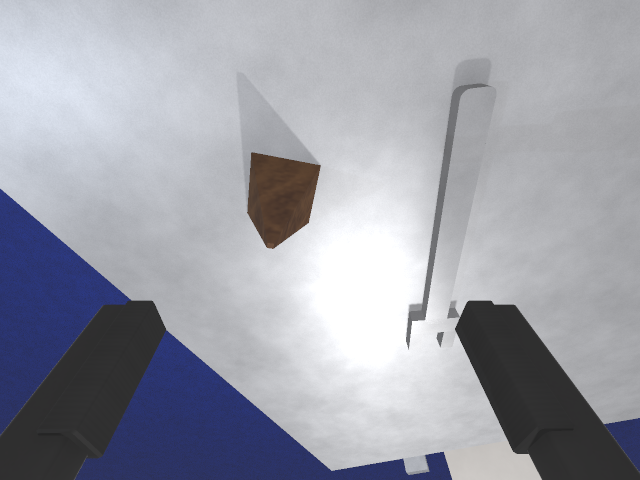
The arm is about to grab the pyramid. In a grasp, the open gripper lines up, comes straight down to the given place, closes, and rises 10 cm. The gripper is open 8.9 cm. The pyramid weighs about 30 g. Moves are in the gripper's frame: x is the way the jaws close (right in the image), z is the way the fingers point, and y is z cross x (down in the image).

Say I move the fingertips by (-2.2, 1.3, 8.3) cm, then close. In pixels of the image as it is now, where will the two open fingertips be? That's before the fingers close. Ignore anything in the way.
(192, 212) and (353, 213)

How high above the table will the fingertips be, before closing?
4.6 cm

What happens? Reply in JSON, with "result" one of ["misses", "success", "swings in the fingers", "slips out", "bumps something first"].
{"result": "success"}

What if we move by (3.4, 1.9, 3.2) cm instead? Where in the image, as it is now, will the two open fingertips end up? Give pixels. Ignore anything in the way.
(287, 285) and (494, 285)

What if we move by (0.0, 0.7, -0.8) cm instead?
(156, 352) and (463, 351)

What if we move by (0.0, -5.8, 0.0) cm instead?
(64, 100) and (551, 106)

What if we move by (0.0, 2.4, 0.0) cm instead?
(182, 362) and (439, 361)
